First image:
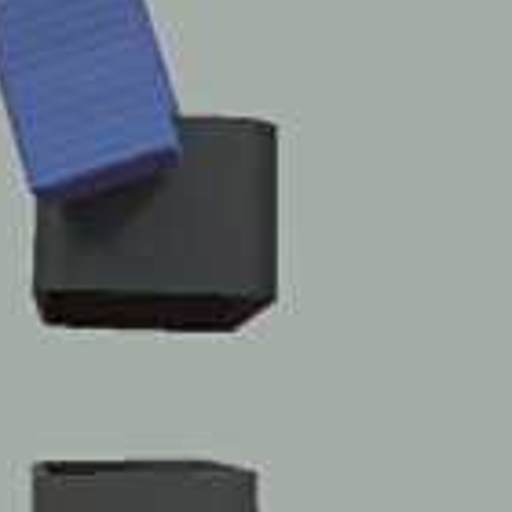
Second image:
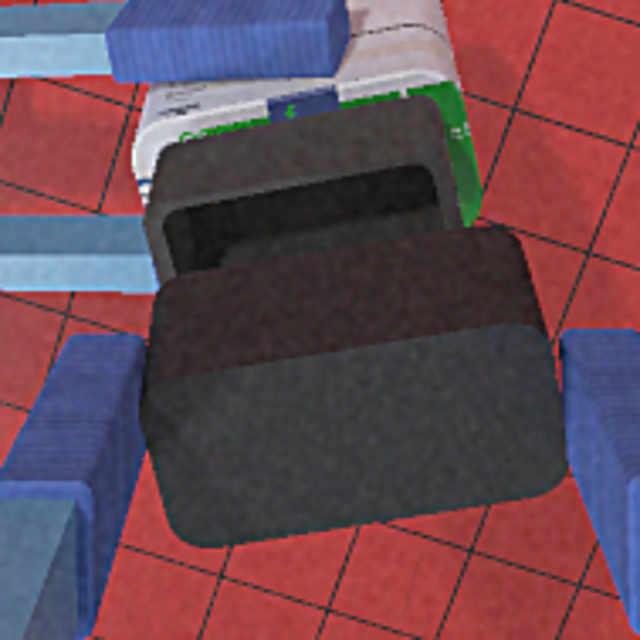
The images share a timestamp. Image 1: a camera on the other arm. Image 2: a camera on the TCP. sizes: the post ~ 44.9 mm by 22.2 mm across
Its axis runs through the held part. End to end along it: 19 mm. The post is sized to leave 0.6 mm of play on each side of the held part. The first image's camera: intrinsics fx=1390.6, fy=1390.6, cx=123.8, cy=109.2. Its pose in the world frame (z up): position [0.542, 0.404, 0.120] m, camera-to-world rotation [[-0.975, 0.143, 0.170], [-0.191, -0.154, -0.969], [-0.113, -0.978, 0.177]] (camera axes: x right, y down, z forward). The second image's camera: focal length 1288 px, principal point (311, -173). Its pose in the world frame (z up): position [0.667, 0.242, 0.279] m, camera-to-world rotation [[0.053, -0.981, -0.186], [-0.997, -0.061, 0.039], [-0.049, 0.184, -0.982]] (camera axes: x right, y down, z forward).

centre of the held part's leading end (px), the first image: (145, 315)
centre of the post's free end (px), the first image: (131, 466)
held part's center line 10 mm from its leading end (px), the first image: (148, 231)
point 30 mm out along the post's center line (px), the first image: (127, 201)
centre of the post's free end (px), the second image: (308, 245)
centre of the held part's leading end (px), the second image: (348, 329)
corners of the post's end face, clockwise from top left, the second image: (137, 207), (447, 148), (475, 281), (174, 337)
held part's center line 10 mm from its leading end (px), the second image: (352, 385)
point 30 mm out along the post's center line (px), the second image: (307, 389)
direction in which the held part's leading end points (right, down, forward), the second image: [-0.03, -0.32, 0.95]
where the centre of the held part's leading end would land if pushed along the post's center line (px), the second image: (344, 252)
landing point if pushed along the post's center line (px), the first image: (148, 464)

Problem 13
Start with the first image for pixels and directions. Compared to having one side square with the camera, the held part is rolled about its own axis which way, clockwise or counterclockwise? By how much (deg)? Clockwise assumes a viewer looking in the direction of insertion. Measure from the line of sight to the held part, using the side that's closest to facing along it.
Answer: 2.5° counterclockwise

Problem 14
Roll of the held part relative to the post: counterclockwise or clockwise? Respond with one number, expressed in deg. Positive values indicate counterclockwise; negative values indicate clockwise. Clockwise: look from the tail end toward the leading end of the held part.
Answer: -2.2

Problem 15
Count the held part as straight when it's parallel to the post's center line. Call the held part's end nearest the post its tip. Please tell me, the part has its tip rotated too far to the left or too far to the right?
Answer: Too far to the left.

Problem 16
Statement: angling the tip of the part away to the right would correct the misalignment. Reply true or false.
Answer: true

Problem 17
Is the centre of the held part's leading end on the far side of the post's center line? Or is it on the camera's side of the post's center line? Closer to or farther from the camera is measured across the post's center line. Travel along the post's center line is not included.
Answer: far side

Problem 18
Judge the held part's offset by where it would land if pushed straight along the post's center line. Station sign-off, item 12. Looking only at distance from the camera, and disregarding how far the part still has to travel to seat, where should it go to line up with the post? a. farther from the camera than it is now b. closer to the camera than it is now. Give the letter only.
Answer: b

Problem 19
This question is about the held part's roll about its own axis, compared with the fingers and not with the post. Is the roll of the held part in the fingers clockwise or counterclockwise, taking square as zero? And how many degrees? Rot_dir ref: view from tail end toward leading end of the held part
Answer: 8.9° counterclockwise

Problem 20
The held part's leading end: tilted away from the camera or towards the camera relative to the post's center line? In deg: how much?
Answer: 1.2° towards

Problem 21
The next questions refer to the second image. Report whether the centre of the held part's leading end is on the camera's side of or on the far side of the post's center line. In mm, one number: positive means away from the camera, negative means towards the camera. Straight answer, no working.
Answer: 1.3

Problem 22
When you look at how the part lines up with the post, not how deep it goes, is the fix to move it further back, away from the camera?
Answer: No

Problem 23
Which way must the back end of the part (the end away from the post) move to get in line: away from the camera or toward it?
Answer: Toward it

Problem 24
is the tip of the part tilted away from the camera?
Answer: no
